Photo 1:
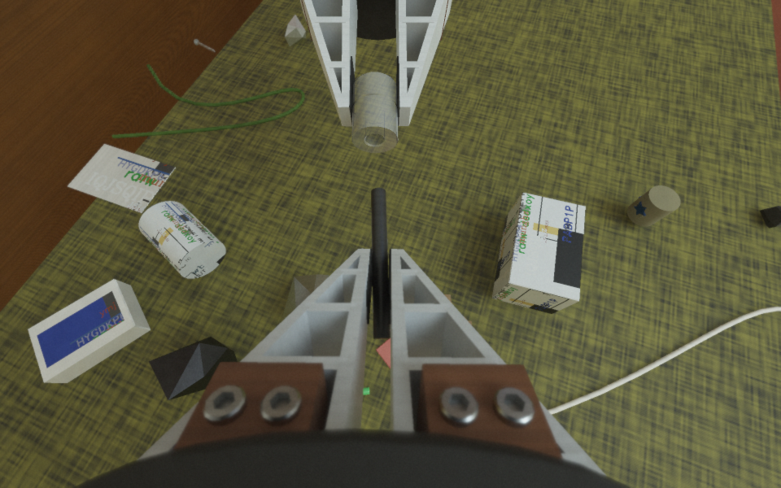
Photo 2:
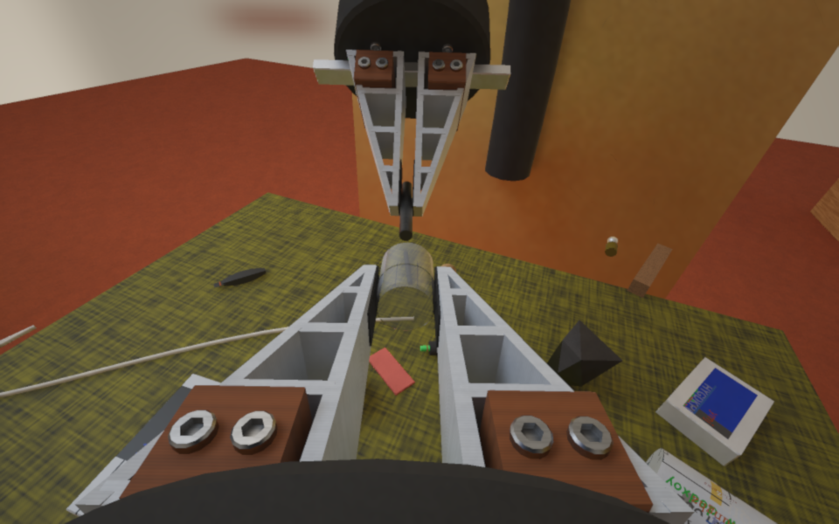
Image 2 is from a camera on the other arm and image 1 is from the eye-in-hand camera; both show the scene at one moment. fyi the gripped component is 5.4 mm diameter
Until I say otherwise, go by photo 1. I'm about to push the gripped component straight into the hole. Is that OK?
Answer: No. Tilt the gripped component's rear end 3° away from the viewer, pivoting on its leading end. Shift the gripped component 1.3 mm to the left and 0.8 mm away from the viewer. Then slide it straight in.
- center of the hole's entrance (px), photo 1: [375, 140]
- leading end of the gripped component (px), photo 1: [378, 190]
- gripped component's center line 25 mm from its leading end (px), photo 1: [379, 257]
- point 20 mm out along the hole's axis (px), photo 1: [374, 189]
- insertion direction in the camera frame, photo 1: [-0.01, -0.96, 0.26]
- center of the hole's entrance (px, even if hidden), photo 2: [407, 265]
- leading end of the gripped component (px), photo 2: [405, 235]
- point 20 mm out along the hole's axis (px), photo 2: [409, 238]
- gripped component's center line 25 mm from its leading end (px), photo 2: [406, 208]
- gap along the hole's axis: 21.0 mm
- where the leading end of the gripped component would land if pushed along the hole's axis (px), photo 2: [403, 263]
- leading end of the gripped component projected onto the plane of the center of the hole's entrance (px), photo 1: [378, 139]

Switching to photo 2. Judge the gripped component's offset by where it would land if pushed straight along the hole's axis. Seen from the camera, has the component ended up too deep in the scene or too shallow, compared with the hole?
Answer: Too shallow
